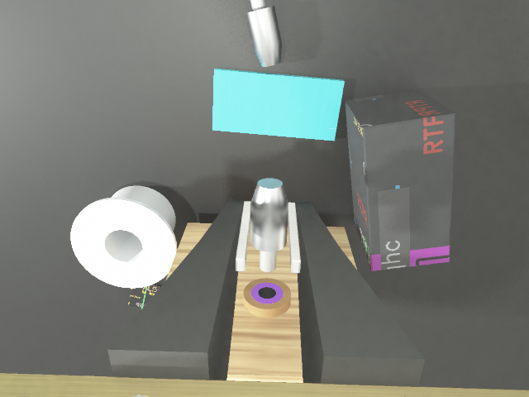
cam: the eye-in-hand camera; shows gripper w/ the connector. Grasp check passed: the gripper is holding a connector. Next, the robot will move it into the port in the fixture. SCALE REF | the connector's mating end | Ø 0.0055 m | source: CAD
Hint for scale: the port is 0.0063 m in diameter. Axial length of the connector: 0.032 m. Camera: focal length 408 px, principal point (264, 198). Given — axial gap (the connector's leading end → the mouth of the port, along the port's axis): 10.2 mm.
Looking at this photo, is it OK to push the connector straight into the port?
Yes. It's lined up and straight, so slide it straight in.
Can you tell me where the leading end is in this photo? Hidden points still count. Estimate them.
(267, 269)
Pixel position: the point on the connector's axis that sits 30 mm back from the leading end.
(270, 189)
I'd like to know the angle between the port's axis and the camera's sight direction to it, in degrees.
50.3°
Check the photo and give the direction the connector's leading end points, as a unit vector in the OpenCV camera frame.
[-0.02, 0.89, 0.45]
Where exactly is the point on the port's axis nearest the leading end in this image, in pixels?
(267, 269)
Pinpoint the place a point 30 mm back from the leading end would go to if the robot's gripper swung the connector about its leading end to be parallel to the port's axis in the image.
(269, 189)
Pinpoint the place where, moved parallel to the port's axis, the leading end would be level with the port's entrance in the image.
(267, 292)
